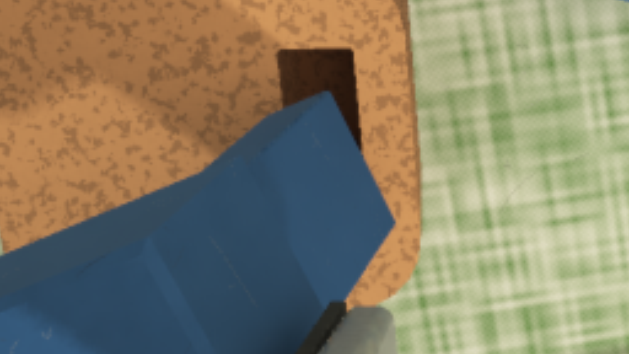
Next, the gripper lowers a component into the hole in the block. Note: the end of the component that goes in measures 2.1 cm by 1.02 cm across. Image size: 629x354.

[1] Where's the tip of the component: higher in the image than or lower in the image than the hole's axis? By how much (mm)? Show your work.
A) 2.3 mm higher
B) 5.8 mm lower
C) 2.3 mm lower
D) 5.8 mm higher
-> Tip at (331, 171), hole at (322, 123)
Gap along the axis ≈ 4.3 mm
Pushed straight in, it lands at (333, 163)
Its miss has a component of 40.1 px down in the image
Scale that way ≈ 6.88 px/mm
Offset = 40.1 / 6.88 = 5.8 mm
Final answer: B
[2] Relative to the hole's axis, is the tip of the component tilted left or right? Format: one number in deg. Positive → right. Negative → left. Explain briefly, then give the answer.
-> Tip at (331, 171)
50 mm back along its center line: (228, 287)
If it were straight, that would be at (306, 287)
The difference has a component of 78.8 px left
At about 9.19 px/mm, that's 78.8 / 9.19 = 8.6 mm
Its tail end leans asin(8.6 / 50) = 10° that way, so its tip points right
Final answer: 10
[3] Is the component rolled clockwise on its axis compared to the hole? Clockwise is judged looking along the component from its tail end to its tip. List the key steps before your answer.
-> Across its tip, its midline runs from (296, 102) to (365, 237)
Matched to the hole, that would run from (324, 97) to (338, 242)
So it's rolled about 22° counterclockwise
Final answer: No
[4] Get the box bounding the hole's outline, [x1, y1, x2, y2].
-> [276, 47, 366, 197]
